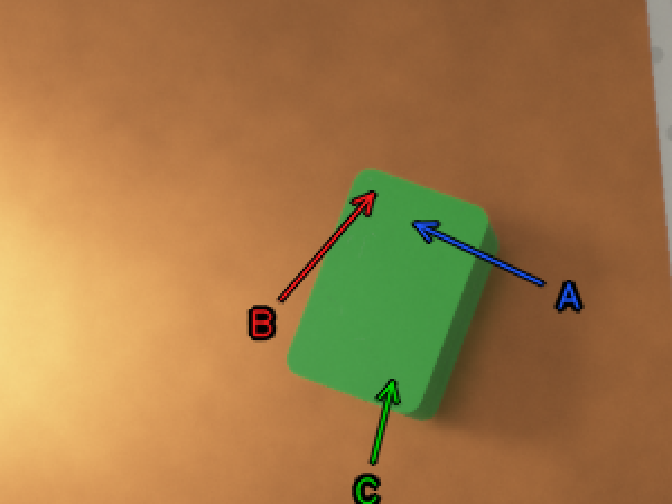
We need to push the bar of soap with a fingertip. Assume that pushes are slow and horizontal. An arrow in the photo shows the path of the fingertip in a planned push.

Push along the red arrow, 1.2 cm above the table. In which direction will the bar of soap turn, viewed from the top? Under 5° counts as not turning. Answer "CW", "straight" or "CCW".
CW
